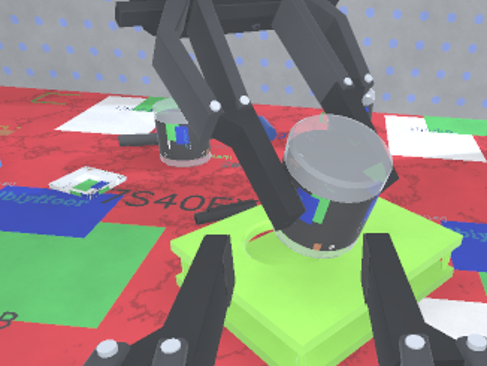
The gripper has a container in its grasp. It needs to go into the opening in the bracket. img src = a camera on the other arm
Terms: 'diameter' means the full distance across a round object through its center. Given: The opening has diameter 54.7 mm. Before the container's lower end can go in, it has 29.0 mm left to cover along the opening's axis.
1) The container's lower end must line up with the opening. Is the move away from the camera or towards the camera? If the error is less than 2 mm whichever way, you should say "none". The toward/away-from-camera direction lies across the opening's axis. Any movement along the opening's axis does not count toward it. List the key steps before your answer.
Bottom at x=314, y=223, opening at x=286, y=240
Gap along the axis ≈ 29.0 mm
Pushed straight in, it lands at x=312, y=264
Its miss has a component of 23.8 px towards the camera
Scale that way ≈ 0.9 px/mm
Offset = 23.8 / 0.9 = 26.4 mm
Final answer: Away
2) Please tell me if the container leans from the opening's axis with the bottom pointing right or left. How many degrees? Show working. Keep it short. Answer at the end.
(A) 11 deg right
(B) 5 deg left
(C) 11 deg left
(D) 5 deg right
Bottom at x=314, y=223
50 mm back along its center line: x=338, y=157
If it were straight, that would be at x=318, y=139
The difference has a component of 19.1 px right
At about 2.01 px/mm, that's 19.1 / 2.01 = 9.5 mm
Its upper end leans asin(9.5 / 50) = 11° that way, so its bottom points left
Final answer: C
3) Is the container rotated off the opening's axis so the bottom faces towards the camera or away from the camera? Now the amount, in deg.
Away, 18 deg
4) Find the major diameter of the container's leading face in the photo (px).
84 px
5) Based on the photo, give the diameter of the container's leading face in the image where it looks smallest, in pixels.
61 px
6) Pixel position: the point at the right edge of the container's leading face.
x=354, y=230
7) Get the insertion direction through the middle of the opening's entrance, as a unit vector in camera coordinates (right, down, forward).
[-0.04, 0.83, 0.56]
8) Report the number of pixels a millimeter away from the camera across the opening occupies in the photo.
0.8
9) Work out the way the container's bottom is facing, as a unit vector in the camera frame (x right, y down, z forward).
[-0.24, 0.60, 0.76]
